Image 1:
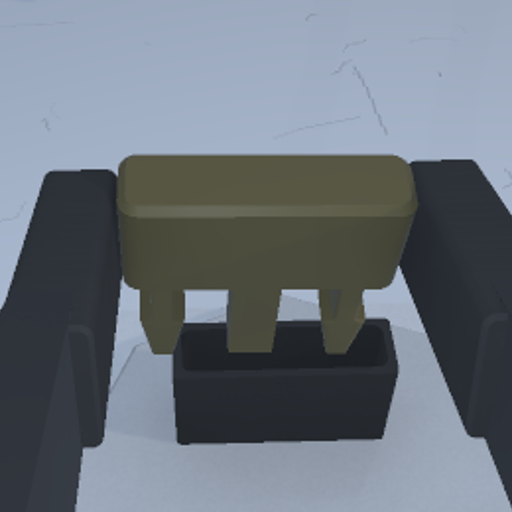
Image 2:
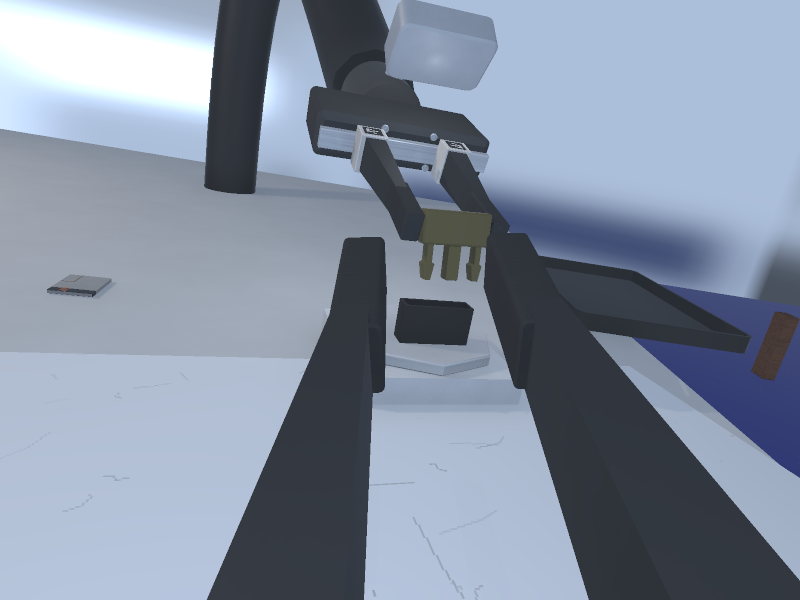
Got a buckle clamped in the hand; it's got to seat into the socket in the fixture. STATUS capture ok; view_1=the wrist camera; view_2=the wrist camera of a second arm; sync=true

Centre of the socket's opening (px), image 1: (283, 347)
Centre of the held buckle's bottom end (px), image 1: (248, 333)
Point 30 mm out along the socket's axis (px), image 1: (293, 219)
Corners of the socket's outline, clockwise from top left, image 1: (180, 330), (381, 324), (389, 366), (181, 371)
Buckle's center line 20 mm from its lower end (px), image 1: (258, 254)
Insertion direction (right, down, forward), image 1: [0.02, 0.67, 0.75]
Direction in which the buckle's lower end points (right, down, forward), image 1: [-0.02, 0.59, 0.81]
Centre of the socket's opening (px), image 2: (437, 303)
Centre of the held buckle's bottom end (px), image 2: (448, 279)
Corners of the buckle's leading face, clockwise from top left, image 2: (419, 276), (471, 279), (477, 281), (424, 279)
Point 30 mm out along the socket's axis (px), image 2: (448, 246)
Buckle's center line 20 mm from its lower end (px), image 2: (453, 240)
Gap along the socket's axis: 12 mm
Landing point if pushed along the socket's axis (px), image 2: (444, 300)
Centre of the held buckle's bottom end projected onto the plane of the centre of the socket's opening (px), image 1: (246, 378)
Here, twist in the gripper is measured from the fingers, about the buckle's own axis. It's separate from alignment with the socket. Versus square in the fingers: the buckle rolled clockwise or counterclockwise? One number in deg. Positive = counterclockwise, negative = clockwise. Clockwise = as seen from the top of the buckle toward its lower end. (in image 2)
0
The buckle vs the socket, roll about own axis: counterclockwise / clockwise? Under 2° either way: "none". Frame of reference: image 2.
none
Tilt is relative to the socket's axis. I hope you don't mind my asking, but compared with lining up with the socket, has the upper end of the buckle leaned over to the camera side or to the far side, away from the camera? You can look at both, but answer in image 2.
Far side
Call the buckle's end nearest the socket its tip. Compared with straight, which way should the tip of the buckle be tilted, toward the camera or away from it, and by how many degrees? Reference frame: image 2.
Away from the camera, 5°
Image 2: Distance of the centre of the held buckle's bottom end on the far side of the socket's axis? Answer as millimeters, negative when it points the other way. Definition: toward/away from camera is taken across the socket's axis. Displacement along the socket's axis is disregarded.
+8
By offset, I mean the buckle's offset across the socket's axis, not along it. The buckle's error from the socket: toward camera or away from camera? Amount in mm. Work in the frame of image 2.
Away from camera, 8 mm.
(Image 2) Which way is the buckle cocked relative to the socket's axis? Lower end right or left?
Right
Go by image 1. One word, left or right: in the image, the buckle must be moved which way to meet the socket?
right
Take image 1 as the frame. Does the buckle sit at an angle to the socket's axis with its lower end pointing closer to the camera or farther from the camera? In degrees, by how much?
6° farther
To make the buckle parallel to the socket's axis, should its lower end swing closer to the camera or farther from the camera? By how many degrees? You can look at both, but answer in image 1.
6° closer
